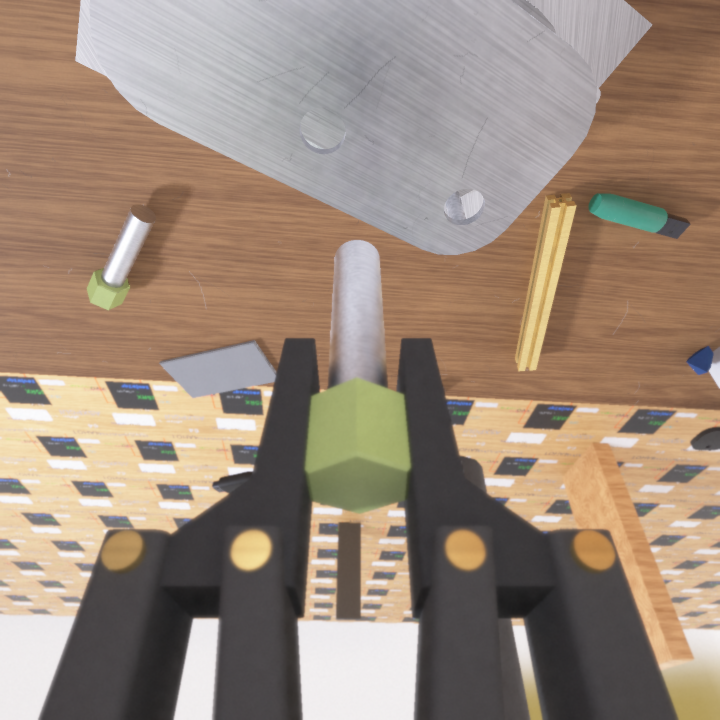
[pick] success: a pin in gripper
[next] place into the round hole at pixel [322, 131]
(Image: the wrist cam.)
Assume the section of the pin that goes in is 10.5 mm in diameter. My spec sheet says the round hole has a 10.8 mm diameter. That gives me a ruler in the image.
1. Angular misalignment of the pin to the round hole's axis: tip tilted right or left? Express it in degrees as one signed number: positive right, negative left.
0

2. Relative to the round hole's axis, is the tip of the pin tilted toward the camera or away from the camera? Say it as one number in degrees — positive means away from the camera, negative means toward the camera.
4

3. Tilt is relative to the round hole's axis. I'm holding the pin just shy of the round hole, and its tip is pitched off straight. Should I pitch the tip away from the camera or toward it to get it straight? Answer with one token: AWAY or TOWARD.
TOWARD

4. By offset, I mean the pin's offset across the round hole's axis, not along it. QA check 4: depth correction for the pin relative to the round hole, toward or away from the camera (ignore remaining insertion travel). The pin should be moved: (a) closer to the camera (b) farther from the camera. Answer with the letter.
a
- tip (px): (357, 259)
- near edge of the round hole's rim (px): (322, 107)
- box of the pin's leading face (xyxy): [334, 240, 379, 278]
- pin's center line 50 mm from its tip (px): (358, 434)
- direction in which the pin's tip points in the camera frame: [0.00, -0.70, 0.71]
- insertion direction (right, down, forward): [0.00, -0.75, 0.66]
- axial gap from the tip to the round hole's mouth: 22.6 mm
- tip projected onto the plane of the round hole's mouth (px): (357, 207)
